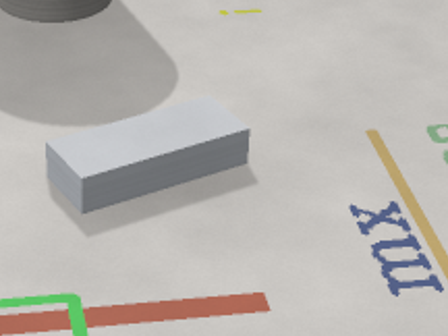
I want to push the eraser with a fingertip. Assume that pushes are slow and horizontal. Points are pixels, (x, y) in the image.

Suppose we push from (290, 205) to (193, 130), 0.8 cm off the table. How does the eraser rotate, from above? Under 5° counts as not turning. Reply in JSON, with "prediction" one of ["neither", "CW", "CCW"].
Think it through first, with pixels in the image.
In the image, it goes mostly left.
The center of mass is at (148, 152).
The push's line passes above the center of mass.
Pushing left, above the center of mass, turns it counterclockwise.
Answer: {"prediction": "CCW"}
